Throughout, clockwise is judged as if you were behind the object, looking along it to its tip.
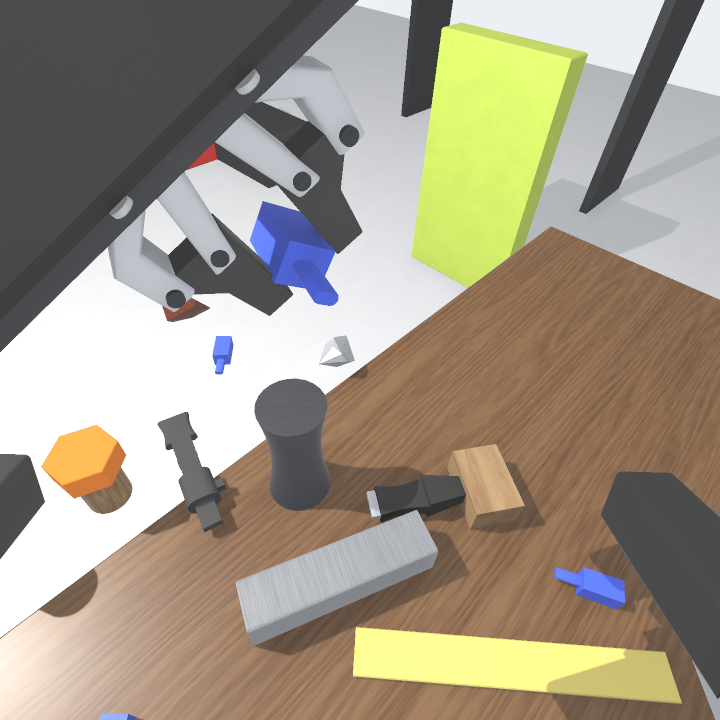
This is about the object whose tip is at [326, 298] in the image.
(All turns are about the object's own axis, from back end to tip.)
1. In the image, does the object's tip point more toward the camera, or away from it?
toward

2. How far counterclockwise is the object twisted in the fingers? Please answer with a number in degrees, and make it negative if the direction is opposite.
-30
